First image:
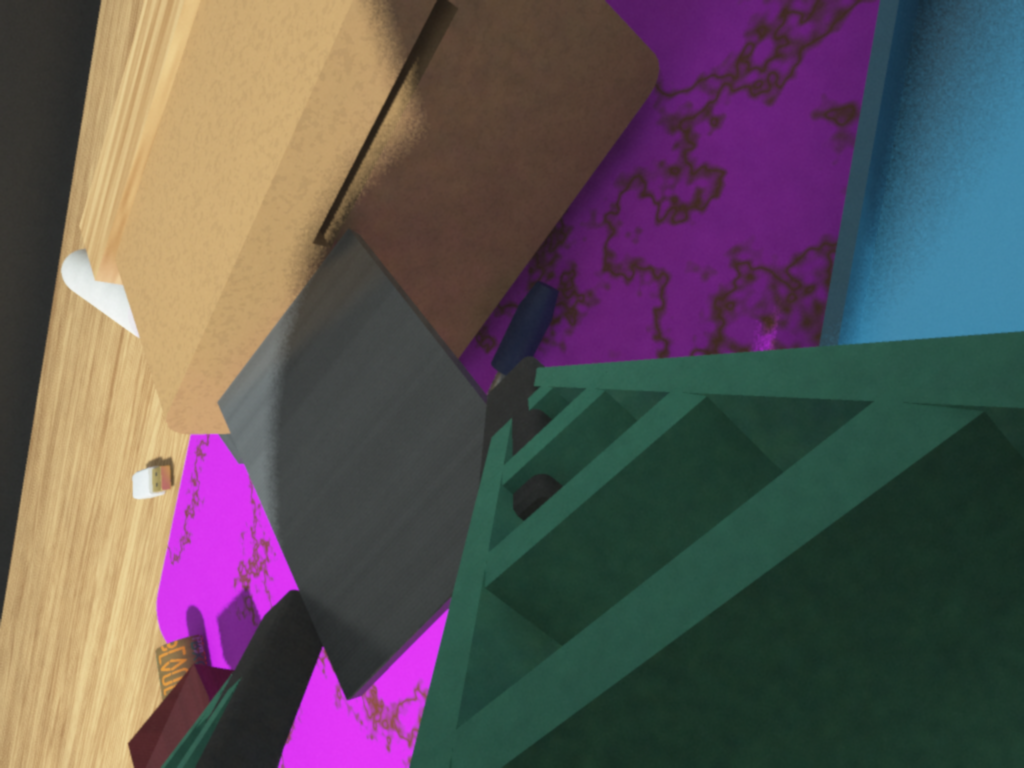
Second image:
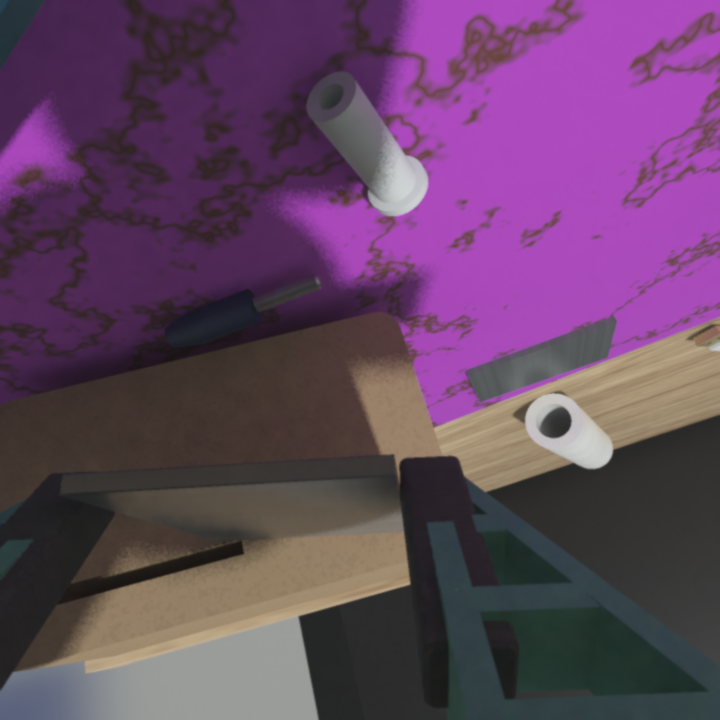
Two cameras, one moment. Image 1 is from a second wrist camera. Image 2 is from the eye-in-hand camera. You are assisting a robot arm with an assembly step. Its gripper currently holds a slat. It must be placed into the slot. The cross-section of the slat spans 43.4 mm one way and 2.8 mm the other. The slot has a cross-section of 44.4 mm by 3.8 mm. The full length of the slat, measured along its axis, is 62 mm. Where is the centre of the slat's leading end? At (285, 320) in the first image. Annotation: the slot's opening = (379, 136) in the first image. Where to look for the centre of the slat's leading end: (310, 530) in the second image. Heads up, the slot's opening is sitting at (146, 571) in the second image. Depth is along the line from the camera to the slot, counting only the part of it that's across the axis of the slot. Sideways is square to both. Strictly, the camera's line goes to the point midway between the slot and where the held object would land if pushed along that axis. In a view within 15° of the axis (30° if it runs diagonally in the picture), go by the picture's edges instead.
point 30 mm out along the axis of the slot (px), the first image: (467, 245)
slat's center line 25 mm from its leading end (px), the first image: (338, 411)
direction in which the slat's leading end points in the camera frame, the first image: [-0.55, -0.66, 0.51]
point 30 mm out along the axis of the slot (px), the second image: (83, 560)
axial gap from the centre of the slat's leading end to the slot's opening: 2 mm
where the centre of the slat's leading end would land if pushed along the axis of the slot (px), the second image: (311, 531)
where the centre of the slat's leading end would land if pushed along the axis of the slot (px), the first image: (281, 312)
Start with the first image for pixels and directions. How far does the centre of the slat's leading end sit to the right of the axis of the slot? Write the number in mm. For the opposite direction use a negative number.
-31
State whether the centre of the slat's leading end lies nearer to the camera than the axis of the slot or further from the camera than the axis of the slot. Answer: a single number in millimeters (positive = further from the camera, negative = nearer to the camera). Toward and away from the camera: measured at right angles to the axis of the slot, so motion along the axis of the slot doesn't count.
23
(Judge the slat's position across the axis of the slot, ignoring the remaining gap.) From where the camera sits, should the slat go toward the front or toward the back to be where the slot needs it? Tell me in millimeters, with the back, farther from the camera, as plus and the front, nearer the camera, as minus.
-23 mm
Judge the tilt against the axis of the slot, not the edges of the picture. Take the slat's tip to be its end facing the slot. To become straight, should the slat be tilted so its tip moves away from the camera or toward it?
It should be tilted so its tip moves toward the camera.
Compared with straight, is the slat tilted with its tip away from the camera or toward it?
It's tilted with its tip away from the camera.
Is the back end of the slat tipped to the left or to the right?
right
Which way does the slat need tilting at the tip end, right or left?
Right
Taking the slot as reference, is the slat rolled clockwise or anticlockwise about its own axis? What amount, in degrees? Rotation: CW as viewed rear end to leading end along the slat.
12° clockwise
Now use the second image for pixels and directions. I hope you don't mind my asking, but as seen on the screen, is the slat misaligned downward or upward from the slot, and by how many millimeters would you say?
Upward, 21 mm
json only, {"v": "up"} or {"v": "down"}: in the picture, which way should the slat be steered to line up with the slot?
{"v": "down"}
